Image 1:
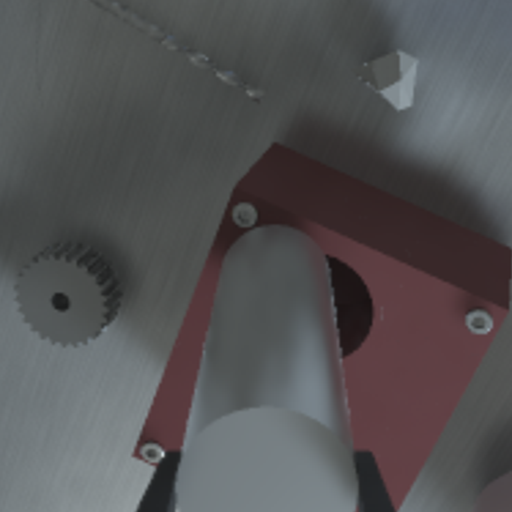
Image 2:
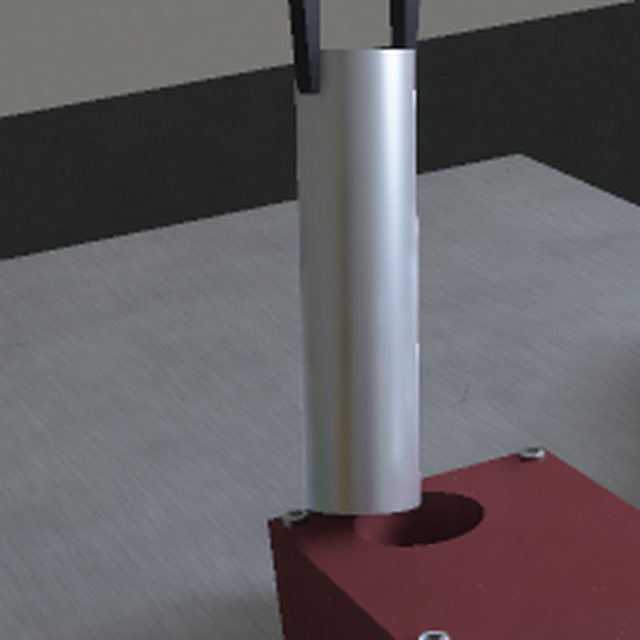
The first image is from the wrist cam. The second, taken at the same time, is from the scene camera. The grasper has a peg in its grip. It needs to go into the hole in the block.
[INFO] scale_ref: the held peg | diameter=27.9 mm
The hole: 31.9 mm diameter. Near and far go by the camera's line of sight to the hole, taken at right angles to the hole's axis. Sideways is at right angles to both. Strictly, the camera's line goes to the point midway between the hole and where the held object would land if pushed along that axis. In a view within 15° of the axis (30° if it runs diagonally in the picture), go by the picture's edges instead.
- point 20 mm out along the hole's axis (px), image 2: [410, 441]
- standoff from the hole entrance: 5 mm
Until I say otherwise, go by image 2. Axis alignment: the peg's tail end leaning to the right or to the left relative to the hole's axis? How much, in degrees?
6 deg right
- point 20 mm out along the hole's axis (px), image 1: [296, 342]
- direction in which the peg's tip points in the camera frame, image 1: [0.00, -0.30, 0.95]
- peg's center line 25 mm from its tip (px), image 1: [273, 310]
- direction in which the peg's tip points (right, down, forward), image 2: [0.01, 0.99, 0.14]
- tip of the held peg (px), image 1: [275, 277]
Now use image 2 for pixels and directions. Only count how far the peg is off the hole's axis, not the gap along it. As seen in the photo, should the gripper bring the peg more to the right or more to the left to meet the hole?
It should bring it more to the right.
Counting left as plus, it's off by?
13 mm
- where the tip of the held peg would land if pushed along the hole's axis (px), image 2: [364, 522]
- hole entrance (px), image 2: [419, 518]
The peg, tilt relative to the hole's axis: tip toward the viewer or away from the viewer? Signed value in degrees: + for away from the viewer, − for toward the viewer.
-13
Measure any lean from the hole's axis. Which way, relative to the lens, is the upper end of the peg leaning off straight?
Away from the lens
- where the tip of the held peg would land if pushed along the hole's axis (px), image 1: [279, 270]
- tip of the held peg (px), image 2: [361, 504]
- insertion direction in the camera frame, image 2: [0.09, 0.93, 0.37]
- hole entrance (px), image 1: [313, 308]
